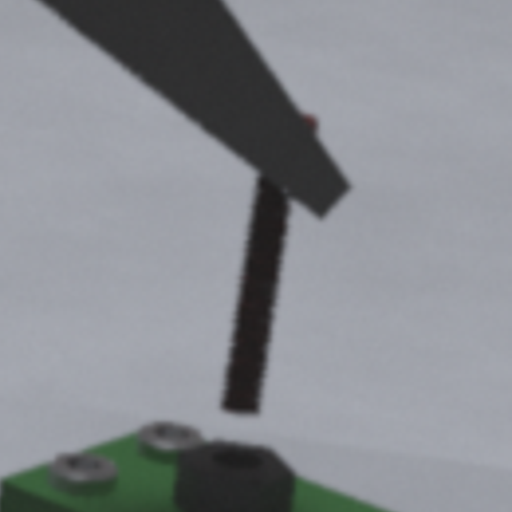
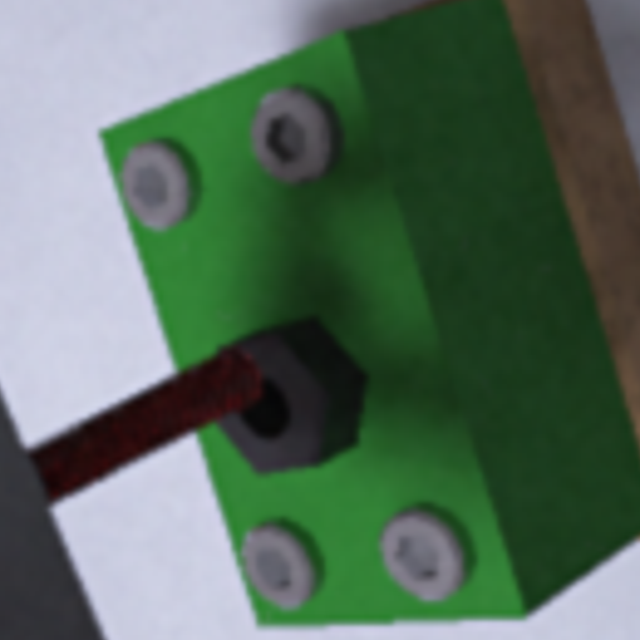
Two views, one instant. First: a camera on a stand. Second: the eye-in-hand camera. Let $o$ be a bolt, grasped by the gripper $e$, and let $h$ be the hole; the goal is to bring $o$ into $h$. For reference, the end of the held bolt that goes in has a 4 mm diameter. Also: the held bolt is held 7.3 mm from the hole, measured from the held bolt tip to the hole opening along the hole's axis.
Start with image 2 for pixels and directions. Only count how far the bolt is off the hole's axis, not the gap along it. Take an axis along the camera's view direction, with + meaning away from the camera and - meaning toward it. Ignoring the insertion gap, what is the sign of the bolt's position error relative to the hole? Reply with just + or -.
-
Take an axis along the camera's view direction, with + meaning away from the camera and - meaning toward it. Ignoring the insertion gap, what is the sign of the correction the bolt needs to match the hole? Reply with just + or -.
+
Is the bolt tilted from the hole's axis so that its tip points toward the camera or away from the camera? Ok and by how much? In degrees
10 degrees toward
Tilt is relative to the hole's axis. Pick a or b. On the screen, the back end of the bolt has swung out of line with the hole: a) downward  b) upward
a
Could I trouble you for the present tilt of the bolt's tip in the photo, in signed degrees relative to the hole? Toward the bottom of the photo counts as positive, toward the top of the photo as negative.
-3°
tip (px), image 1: (239, 411)
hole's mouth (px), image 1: (237, 459)
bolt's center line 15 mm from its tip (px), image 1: (264, 249)
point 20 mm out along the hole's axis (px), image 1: (261, 255)
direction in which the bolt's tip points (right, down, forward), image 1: [-0.15, 0.98, 0.15]
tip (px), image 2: (242, 373)
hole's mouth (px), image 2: (262, 407)
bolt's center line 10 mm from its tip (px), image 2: (124, 433)
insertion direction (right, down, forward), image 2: [0.74, -0.29, 0.60]
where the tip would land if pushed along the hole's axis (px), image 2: (310, 343)
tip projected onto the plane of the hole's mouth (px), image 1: (230, 486)
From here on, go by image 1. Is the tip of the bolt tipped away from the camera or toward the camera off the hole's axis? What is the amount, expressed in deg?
10 degrees toward
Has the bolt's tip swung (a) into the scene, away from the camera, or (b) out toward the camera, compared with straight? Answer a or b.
b
